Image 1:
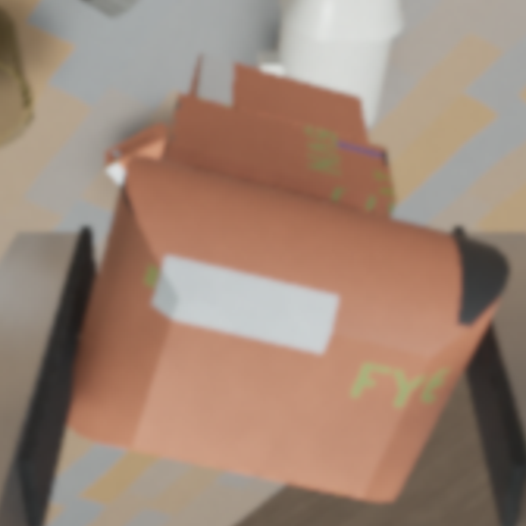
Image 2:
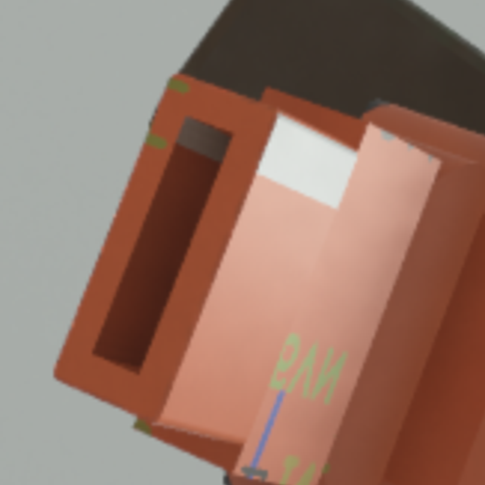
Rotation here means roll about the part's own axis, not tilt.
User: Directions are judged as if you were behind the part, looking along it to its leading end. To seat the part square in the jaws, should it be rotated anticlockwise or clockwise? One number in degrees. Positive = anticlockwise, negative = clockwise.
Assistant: +17
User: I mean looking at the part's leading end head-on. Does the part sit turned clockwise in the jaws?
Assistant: no
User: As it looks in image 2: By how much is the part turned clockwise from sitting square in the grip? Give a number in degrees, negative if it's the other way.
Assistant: -17
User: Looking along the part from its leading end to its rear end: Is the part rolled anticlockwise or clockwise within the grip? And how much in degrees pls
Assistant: anticlockwise, 17°
